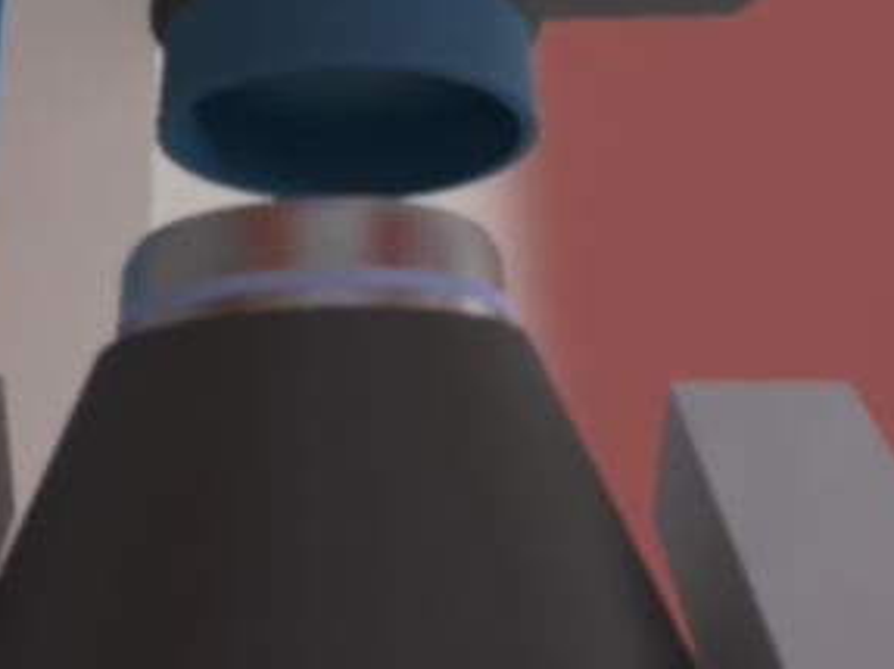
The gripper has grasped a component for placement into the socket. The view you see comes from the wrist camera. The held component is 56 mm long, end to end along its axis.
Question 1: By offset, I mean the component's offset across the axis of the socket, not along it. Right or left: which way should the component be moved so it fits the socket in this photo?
right
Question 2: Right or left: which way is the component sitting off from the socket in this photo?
left
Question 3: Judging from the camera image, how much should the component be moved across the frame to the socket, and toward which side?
2.8 mm toward the right
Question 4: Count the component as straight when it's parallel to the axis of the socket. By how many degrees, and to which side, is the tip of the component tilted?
1.9° to the left
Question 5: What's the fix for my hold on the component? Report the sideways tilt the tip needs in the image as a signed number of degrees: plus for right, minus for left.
1.9°
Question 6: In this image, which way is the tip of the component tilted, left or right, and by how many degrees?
Left, 1.9 degrees
